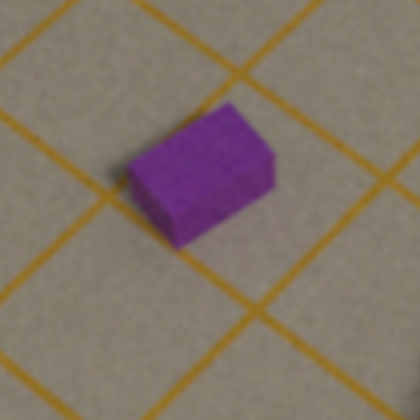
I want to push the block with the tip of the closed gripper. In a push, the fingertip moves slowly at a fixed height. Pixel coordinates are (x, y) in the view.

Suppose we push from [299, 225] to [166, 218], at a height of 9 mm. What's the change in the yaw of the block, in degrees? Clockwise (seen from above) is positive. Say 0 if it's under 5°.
30

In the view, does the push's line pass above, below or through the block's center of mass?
Below it

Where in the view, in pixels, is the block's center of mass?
[202, 176]
